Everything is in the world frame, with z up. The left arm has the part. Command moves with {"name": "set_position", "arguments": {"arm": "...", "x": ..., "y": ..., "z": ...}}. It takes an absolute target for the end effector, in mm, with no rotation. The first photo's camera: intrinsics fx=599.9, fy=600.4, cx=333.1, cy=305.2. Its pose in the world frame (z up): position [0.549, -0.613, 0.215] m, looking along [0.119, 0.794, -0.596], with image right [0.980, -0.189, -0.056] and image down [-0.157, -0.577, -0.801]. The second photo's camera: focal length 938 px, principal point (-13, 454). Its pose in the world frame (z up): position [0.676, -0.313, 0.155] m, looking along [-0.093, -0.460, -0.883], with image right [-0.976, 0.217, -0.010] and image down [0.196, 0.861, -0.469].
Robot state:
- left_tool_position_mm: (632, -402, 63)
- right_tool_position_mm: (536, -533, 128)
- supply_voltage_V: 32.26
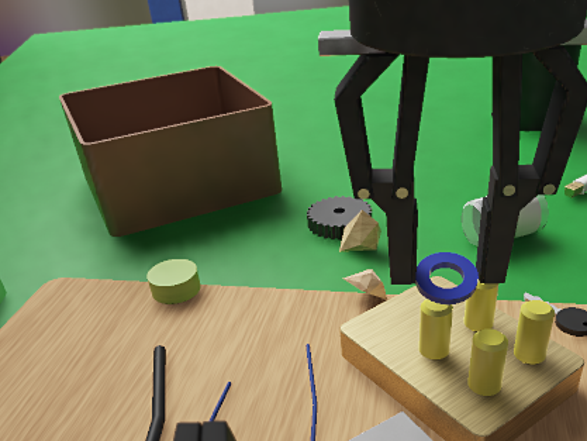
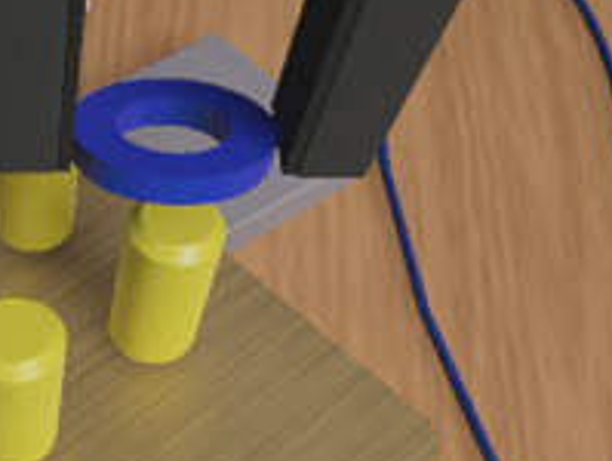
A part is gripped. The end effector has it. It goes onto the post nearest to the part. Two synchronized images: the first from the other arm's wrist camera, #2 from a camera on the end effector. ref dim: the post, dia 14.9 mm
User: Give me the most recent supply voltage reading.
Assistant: 32.26 V

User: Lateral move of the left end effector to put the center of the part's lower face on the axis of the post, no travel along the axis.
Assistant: {"name": "set_position", "arguments": {"arm": "left", "x": 629, "y": -401, "z": 63}}

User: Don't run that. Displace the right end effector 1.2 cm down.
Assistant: {"name": "set_position", "arguments": {"arm": "right", "x": 536, "y": -533, "z": 116}}
